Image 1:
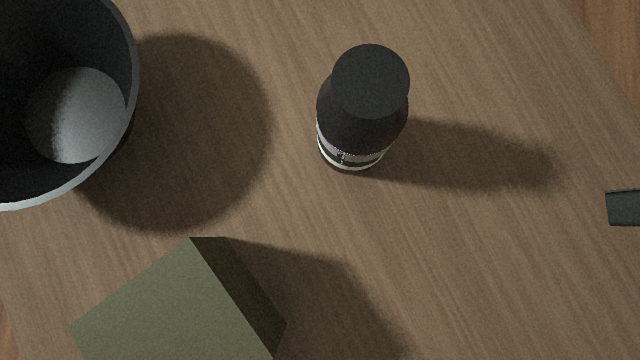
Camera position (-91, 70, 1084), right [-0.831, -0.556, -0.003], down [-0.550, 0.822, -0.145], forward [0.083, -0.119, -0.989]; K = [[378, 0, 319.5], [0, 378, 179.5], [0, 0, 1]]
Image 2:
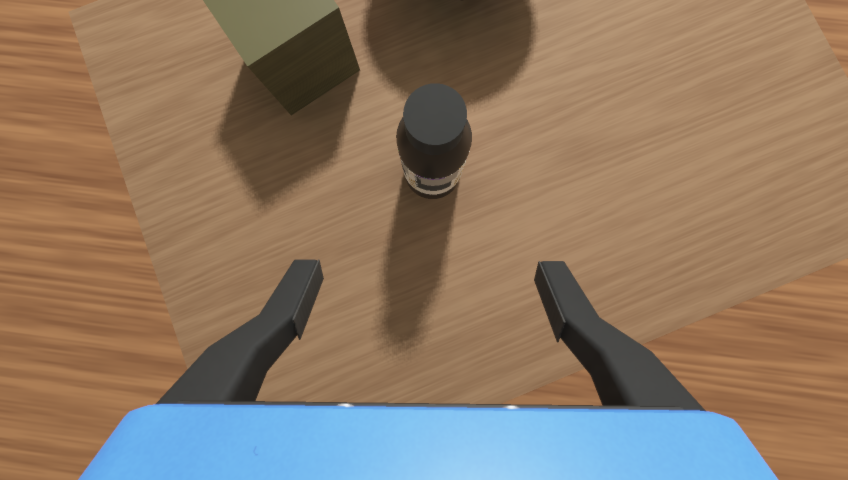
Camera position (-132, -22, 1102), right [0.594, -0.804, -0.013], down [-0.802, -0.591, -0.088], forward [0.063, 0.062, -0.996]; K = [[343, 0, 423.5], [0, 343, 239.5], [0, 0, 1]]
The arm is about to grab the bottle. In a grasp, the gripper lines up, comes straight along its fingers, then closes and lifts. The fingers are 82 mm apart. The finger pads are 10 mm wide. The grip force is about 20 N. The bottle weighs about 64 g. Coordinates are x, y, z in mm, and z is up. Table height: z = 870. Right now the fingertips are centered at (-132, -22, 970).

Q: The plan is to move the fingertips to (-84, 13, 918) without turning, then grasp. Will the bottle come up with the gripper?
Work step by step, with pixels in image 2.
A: Open fingertips: (353, 161) and (502, 161)
Their height above the table: 48 mm
Way in: clear.
The fingers overlap it by 19 mm from their tips.
Width at the pads: 36 mm
Once gripped, the pads press on it about 15° from head-on.
Weight: about 64 g
Center of mass: (433, 151)
The pads can hold that.
Answer: Yes.

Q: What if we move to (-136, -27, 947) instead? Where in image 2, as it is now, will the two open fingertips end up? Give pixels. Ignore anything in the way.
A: (341, 283) and (523, 284)

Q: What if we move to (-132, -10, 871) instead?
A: (352, 258) and (474, 259)

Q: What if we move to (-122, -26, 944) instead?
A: (359, 257) and (537, 258)

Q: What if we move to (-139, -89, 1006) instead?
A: (459, 438) and (771, 442)
